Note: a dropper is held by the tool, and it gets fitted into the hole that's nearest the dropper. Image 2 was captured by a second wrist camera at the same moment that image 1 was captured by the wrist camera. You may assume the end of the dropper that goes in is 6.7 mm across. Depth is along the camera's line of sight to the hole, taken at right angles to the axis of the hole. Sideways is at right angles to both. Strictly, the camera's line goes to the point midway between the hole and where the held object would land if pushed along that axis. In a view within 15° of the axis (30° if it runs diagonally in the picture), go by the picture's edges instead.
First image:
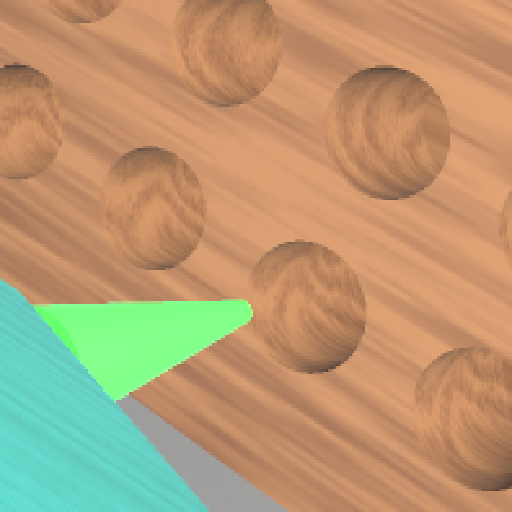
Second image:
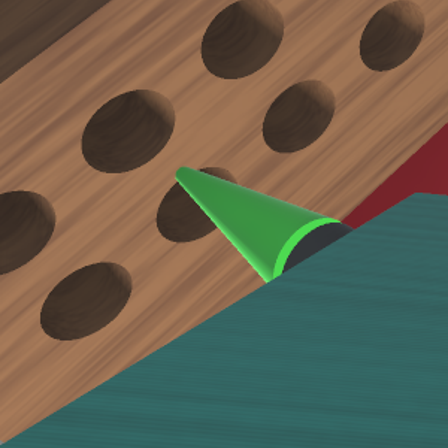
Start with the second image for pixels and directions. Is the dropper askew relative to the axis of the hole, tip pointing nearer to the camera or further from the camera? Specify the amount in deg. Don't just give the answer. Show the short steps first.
If it were straight, the dropper would be seen about 44° from end-on
It's seen about 37° from end-on
Its tail end leans 44 - 37 = 7° nearer to the camera, so its tip points further from the camera
Answer: further, 7°

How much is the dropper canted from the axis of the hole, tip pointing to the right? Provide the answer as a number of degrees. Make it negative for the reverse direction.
-7

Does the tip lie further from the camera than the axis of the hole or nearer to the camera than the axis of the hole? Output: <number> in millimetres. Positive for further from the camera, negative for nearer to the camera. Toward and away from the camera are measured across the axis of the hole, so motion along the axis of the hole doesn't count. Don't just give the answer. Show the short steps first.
The second image: tip at (182, 173), hole at (129, 131)
The first image: tip at (242, 311), hole at (304, 306)
Let g be the gap along the axis, d the offset away from the second image's camera, and s the offset to the right in the second image
s ≈ 0.7 mm
In the second image it looks 5.4 mm out along the axis: 0.65 g + 0.76 d = 5.4
In the first image it looks 3.6 mm out along the axis: 0.42 g - 0.65 d + 0.63 s = 3.6
Solving: g = 8.0 mm, d = 0.3 mm
Answer: 0.3
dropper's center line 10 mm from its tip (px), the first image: (136, 342)
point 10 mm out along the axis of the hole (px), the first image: (235, 327)
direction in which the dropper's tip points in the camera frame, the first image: [0.68, 0.01, 0.73]
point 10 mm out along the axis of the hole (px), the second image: (186, 191)
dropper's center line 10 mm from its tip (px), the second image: (249, 218)
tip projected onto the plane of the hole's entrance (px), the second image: (138, 127)
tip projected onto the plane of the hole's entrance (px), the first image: (296, 296)

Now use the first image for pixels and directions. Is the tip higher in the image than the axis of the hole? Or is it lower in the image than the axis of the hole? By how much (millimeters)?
higher, 0.8 mm

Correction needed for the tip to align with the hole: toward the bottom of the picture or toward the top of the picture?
down

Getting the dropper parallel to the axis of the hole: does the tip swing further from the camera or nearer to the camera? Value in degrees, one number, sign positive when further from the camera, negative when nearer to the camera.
10
